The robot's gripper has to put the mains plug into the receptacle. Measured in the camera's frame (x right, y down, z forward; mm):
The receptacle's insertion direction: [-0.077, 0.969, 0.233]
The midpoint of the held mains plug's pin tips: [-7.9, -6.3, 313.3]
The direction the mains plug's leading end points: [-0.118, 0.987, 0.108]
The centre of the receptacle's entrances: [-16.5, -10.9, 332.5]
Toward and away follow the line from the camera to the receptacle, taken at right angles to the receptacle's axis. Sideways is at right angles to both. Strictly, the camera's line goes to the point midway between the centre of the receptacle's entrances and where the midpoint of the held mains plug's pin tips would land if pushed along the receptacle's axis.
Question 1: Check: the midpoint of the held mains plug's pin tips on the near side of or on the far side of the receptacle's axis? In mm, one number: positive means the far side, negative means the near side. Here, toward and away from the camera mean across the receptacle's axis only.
-19.9
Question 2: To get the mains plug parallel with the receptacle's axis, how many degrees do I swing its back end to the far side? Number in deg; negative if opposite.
-7
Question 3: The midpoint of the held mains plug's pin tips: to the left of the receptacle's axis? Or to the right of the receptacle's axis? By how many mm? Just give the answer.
Right, 8.1 mm
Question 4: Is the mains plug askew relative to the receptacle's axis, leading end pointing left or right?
Left
